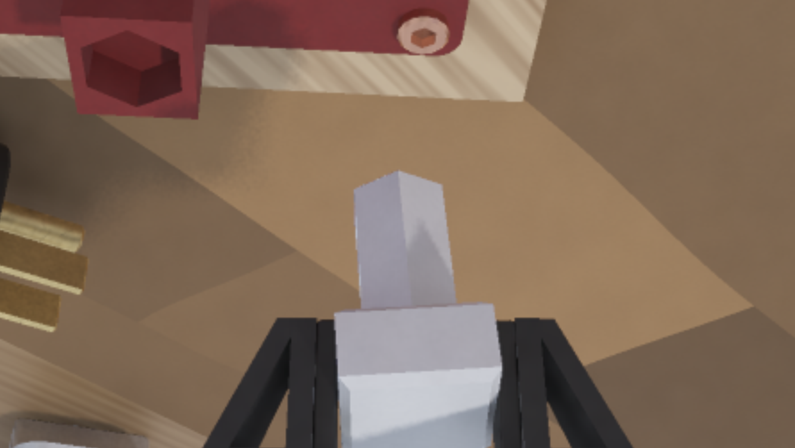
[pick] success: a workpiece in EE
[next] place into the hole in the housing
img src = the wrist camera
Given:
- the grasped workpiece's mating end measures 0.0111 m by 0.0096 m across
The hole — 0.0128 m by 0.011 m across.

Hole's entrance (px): (132, 70)
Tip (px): (397, 197)
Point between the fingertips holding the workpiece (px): (414, 337)
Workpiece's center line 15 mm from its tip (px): (408, 309)
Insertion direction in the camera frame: [0.00, -0.83, 0.55]
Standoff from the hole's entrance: 15.7 mm
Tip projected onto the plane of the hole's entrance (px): (396, 91)
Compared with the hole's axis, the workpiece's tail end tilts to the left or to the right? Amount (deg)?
4° right
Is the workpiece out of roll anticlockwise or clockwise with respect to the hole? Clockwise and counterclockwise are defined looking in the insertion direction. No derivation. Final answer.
Anticlockwise
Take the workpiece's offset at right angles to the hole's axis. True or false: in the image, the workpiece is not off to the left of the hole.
True
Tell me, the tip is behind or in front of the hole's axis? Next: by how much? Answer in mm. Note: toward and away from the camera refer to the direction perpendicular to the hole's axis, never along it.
0.0 mm
